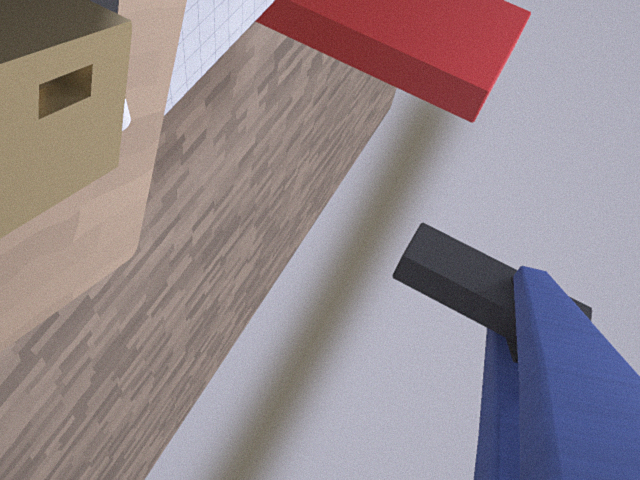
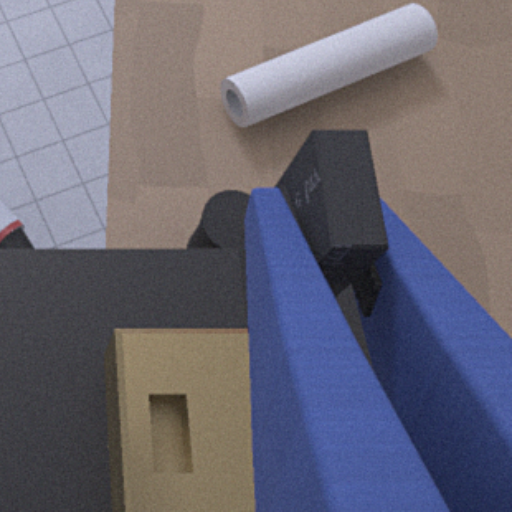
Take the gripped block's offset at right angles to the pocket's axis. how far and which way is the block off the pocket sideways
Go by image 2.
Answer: 1 mm right
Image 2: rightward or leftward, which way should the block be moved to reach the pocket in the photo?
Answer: leftward
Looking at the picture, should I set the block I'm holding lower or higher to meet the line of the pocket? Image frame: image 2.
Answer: lower
